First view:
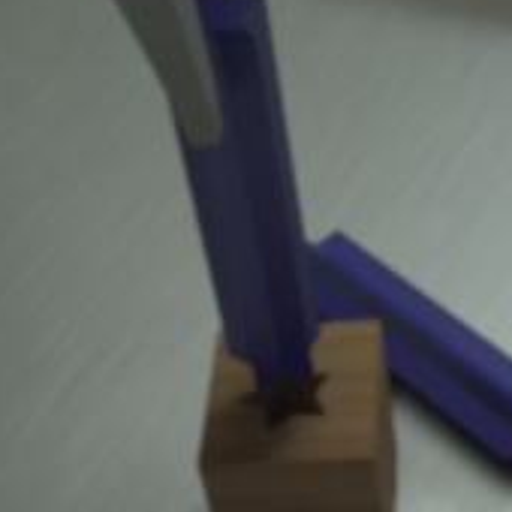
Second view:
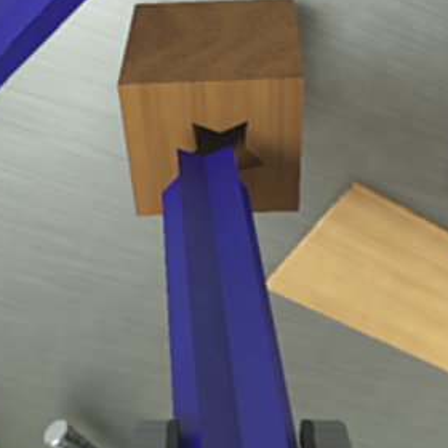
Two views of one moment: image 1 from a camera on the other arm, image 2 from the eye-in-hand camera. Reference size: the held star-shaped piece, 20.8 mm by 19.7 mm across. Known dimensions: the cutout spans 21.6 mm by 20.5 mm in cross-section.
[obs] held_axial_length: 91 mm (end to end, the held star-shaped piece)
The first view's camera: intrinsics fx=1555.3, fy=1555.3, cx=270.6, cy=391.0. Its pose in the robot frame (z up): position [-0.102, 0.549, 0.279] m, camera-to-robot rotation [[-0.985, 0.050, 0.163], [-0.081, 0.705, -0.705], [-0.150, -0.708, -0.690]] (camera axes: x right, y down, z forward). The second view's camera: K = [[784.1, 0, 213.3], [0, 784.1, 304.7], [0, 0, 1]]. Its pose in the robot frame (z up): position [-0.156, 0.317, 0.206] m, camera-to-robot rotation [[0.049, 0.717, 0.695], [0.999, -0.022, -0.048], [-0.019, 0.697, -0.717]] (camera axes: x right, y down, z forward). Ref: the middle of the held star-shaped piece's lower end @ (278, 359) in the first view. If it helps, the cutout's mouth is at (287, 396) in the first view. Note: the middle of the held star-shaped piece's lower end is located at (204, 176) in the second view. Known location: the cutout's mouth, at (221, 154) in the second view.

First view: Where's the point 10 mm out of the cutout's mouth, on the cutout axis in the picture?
(280, 362)
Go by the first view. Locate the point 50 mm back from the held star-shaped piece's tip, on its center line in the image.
(244, 189)
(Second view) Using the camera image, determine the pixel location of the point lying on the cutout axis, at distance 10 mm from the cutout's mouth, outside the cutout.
(220, 178)
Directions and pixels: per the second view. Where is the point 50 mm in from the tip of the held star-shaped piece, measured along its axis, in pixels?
(222, 321)
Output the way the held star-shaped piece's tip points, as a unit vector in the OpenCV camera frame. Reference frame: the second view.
[-0.08, -0.67, 0.73]
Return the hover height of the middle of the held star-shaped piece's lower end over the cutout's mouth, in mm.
7.4 mm
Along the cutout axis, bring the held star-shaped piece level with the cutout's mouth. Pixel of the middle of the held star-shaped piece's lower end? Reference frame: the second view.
(205, 159)
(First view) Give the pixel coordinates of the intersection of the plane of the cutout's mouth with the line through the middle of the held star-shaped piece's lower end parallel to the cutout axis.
(283, 383)
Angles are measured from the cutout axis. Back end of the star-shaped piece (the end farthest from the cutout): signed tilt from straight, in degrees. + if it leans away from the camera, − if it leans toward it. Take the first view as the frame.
-6°
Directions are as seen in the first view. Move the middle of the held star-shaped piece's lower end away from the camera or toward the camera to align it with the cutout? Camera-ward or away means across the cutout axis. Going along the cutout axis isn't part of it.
Toward
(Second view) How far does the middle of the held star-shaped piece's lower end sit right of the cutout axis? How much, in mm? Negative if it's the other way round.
-3.9
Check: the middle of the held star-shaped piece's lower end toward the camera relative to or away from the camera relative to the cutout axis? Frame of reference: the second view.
Away
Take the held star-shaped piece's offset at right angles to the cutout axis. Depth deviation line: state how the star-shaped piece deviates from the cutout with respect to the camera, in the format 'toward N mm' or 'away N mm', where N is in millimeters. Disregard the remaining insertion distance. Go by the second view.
away 1.5 mm
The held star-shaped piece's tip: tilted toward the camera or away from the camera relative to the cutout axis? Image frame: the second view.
Away
